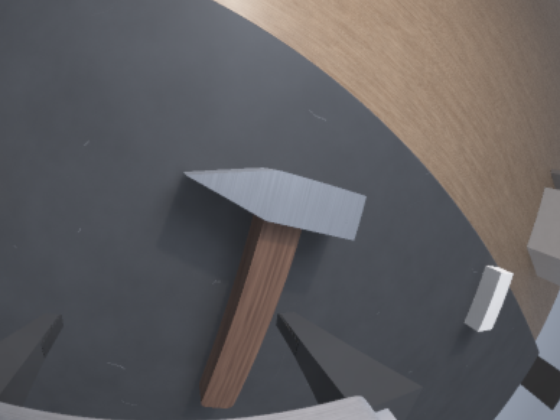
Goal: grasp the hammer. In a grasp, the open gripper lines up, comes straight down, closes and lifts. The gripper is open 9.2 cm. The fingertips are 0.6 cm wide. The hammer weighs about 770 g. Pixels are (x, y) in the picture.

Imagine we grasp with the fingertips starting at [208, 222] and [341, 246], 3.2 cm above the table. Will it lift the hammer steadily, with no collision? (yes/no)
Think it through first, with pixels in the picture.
Way in: clear.
Between the pads: nothing. They close 0.9 cm short of it.
Answer: no
